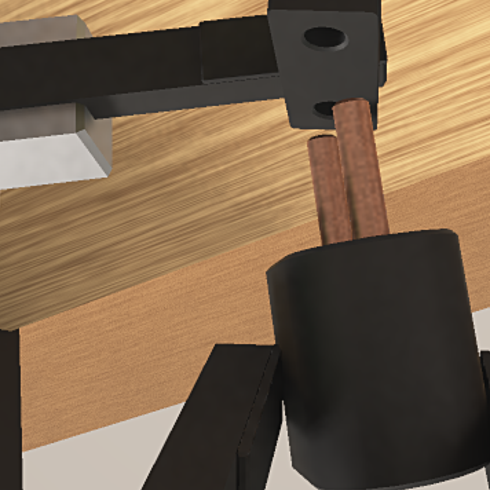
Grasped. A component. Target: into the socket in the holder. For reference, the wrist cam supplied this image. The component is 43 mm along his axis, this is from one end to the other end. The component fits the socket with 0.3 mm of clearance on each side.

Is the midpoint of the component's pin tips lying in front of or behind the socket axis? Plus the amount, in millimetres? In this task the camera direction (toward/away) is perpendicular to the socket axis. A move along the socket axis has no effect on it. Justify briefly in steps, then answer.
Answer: Tip at [334, 120], socket at [328, 77]
Gap along the axis ≈ 4.8 mm
Pushed straight in, it lands at [336, 87]
Its miss has a component of 9.0 px away from the viewer
Scale that way ≈ 3.63 px/mm
Offset = 9.0 / 3.63 = 2.5 mm
=> 2.5 mm behind
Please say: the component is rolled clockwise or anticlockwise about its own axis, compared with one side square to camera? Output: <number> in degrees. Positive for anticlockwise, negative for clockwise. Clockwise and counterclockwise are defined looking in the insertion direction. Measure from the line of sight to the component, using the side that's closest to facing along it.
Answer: -13
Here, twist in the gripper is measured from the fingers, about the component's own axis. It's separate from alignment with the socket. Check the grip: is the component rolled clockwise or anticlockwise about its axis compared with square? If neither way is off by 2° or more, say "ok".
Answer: clockwise
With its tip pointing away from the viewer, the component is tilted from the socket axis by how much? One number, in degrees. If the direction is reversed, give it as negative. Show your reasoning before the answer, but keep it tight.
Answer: If it were straight, the component would be seen about 65° from end-on
It's seen about 78° from end-on
Its rear end leans 78 - 65 = 13° away from the viewer, so its tip points toward the viewer
=> -13
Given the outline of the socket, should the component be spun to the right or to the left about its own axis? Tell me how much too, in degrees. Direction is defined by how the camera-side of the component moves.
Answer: 13° left
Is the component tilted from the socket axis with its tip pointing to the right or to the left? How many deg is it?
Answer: 12° left
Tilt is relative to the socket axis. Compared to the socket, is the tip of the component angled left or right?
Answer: Left.
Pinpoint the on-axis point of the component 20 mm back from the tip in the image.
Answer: [358, 275]
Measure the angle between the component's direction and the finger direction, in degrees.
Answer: 71
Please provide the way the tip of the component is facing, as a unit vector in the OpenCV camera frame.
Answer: [-0.16, -0.97, 0.18]
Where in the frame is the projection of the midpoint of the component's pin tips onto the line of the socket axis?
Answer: [326, 111]
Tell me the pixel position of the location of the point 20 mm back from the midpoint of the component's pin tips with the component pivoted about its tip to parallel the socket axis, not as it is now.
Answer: [326, 271]
